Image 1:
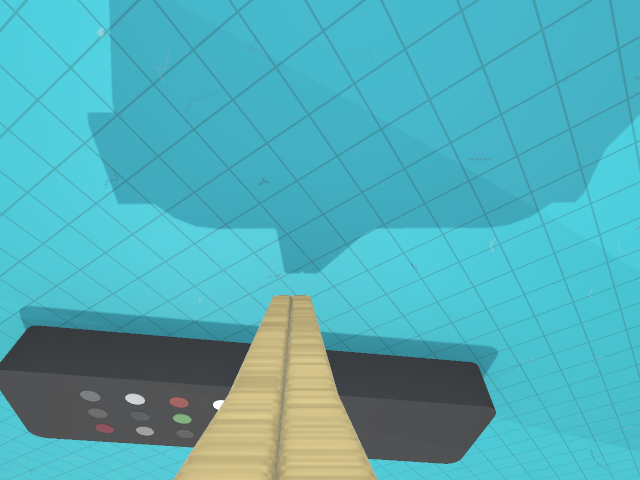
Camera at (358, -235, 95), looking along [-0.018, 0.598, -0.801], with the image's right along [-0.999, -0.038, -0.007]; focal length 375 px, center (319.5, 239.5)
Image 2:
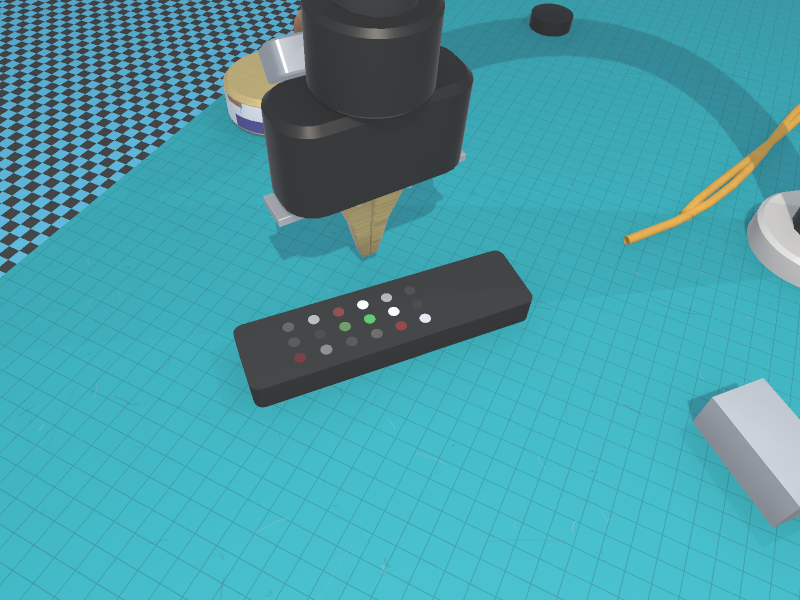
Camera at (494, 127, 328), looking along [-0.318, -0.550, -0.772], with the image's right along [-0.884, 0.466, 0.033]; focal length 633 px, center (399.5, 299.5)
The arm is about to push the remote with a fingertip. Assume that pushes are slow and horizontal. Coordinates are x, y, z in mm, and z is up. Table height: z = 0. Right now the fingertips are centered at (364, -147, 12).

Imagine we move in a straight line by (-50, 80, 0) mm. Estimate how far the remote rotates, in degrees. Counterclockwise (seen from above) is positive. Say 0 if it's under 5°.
-22

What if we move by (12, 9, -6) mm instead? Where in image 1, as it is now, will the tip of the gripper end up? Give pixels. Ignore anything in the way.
(259, 307)

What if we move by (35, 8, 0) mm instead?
(184, 317)
